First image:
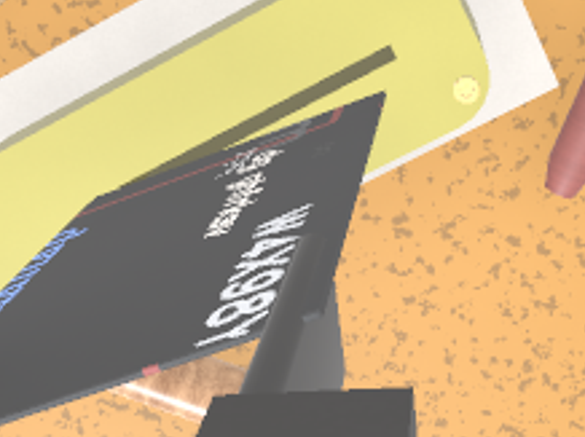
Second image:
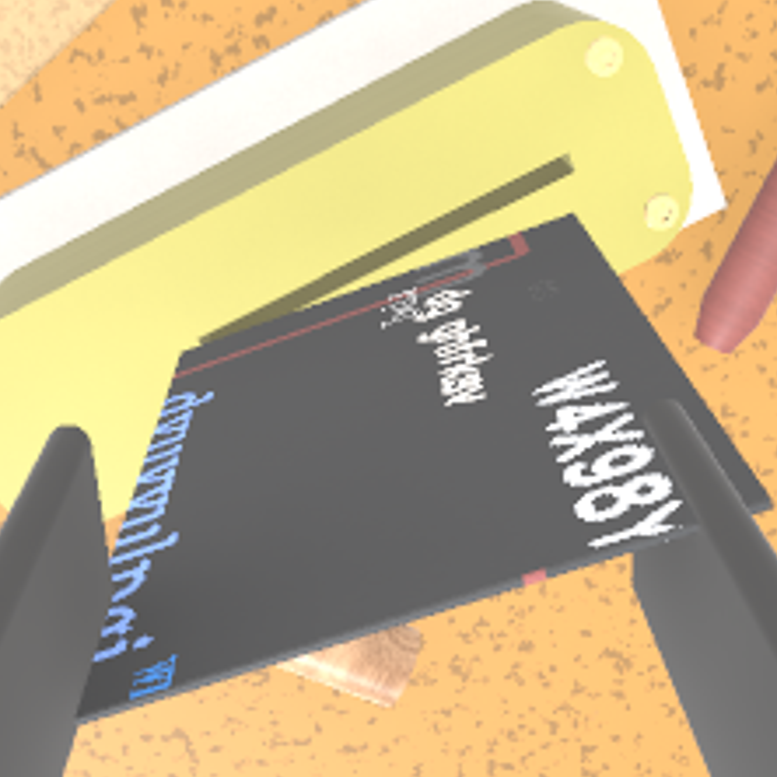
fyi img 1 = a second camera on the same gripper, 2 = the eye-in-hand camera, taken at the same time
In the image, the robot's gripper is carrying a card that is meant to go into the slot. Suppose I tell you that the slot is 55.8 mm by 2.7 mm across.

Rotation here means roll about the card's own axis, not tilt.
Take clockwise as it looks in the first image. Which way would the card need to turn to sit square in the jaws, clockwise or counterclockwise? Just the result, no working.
Clockwise
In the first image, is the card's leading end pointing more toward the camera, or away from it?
Away
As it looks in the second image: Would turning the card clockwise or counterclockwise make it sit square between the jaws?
Clockwise
